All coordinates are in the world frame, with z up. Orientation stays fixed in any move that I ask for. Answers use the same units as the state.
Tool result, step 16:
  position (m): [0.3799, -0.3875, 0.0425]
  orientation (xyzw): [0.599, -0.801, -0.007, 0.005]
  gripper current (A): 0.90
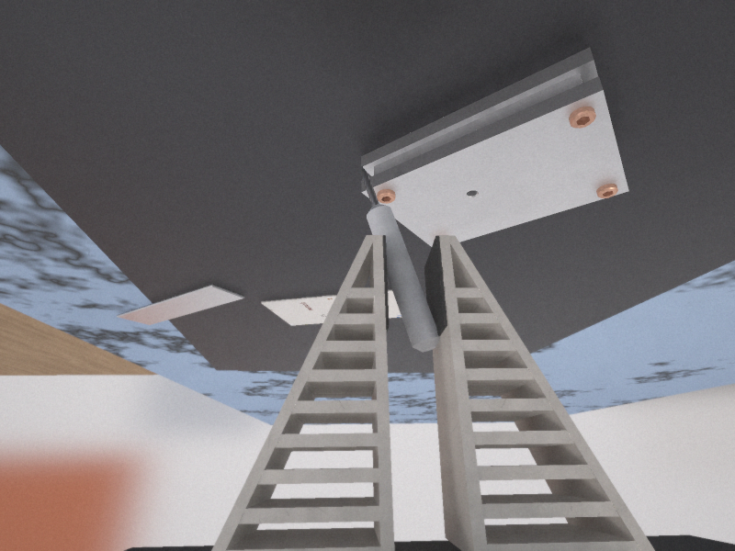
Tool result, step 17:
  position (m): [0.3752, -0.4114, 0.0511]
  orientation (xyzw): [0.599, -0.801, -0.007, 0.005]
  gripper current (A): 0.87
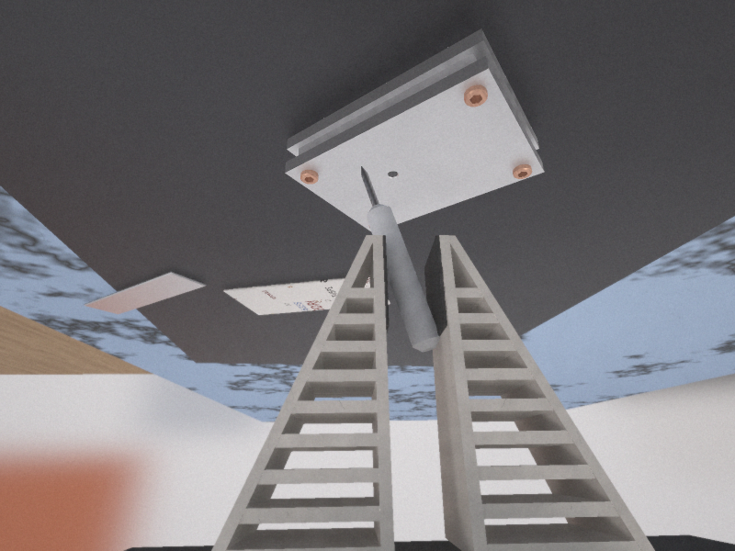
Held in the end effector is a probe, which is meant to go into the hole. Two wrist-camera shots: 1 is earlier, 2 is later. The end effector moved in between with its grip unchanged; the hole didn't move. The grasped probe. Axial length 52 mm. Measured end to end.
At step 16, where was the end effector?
[0.3799, -0.3875, 0.0425]
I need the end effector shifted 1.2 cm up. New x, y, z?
[0.3752, -0.4114, 0.0631]
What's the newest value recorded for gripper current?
0.87 A
